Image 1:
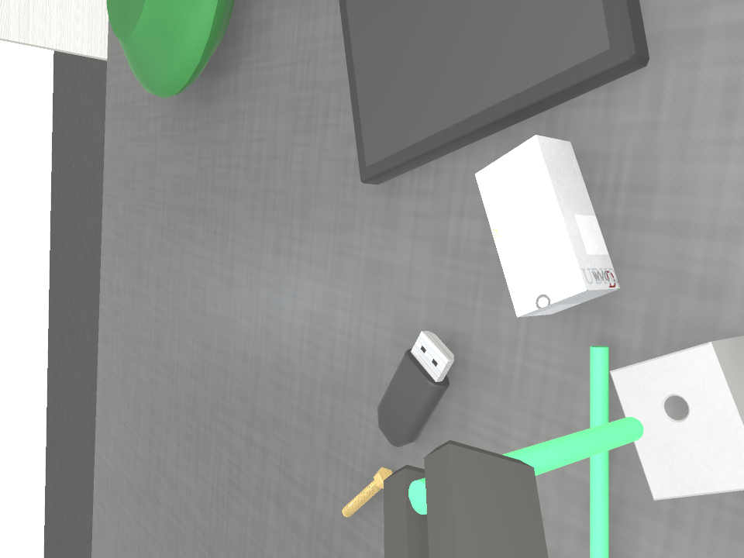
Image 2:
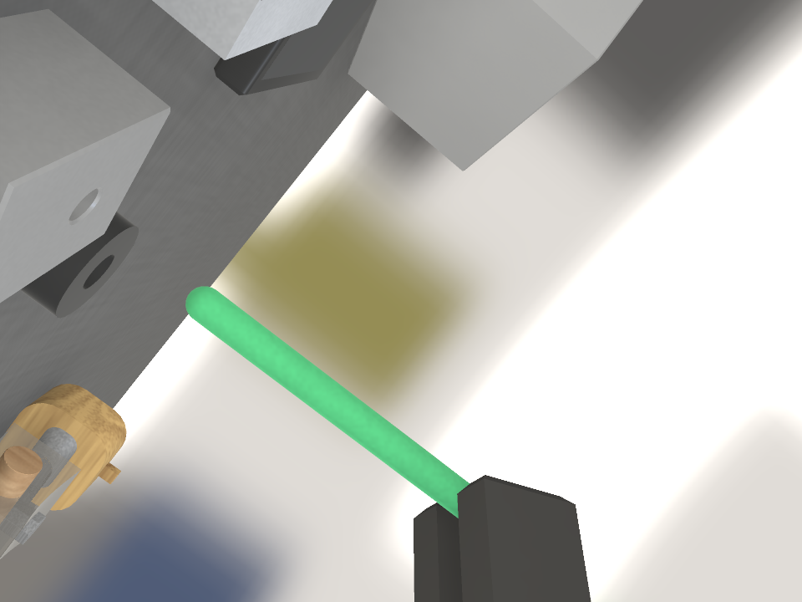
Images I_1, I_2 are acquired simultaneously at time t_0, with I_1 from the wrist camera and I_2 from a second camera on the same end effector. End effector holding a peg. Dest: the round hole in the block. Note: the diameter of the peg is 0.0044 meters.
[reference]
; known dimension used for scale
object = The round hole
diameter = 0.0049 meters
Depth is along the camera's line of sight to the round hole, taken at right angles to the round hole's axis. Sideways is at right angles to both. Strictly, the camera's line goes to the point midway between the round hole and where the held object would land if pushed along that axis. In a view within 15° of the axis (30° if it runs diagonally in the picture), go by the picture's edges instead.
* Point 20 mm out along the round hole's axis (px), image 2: (223, 311)
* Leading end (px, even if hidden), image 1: (636, 427)
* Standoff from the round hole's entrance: 15.6 mm
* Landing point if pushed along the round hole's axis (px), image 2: (80, 209)
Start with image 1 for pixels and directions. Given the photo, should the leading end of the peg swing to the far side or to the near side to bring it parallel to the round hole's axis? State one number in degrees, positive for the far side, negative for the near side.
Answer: 1
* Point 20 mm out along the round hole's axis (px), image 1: (622, 424)
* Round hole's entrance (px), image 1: (675, 408)
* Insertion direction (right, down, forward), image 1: [0.77, -0.02, 0.63]
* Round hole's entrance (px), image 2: (85, 206)
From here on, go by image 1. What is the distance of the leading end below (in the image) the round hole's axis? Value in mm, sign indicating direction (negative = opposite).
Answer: 1.2
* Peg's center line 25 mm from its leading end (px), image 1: (555, 453)
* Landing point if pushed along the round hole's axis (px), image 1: (676, 414)
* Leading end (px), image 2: (189, 293)
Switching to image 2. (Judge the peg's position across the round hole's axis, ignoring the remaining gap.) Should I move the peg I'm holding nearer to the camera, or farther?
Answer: I should move it farther.
